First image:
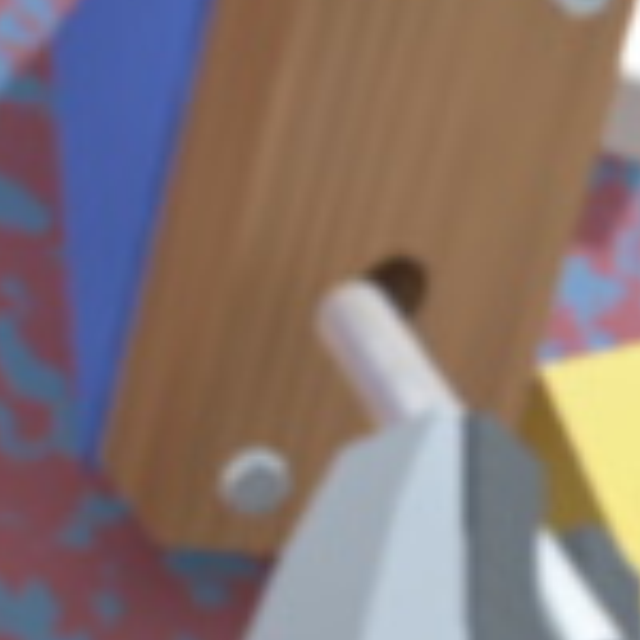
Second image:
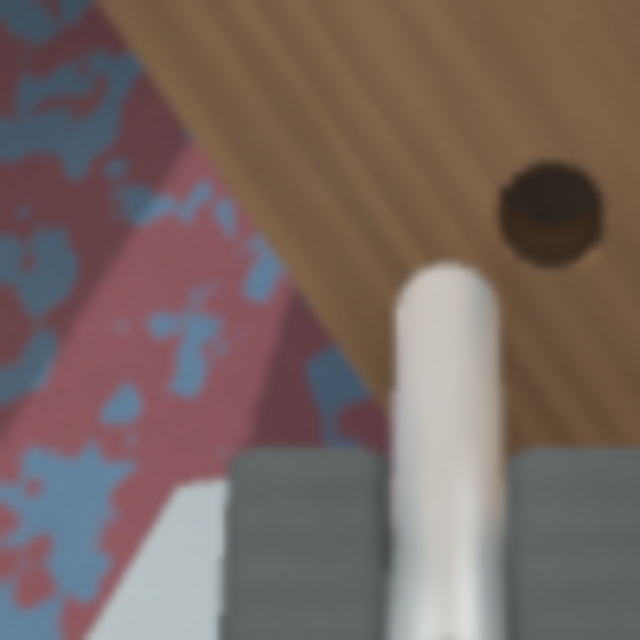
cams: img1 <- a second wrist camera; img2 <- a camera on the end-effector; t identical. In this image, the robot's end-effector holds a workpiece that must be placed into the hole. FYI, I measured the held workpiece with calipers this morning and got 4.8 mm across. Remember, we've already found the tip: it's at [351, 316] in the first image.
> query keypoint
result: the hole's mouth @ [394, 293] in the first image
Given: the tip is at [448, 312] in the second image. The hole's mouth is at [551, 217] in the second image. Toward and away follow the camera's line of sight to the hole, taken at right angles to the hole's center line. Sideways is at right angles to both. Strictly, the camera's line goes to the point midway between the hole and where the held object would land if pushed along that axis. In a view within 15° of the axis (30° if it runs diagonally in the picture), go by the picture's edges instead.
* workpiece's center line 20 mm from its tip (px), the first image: [452, 468]
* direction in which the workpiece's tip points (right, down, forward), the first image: [-0.35, -0.46, 0.82]
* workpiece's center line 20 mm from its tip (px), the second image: [448, 470]
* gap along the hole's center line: 6.4 mm
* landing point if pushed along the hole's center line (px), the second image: [452, 282]
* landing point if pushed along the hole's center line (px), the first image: [316, 283]
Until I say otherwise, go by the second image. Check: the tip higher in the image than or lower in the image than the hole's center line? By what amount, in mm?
lower, 3.3 mm
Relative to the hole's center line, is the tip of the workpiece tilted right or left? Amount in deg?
left, 2°
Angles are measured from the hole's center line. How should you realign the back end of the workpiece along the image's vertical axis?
Tilt it up
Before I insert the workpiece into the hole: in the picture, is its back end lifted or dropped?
Dropped
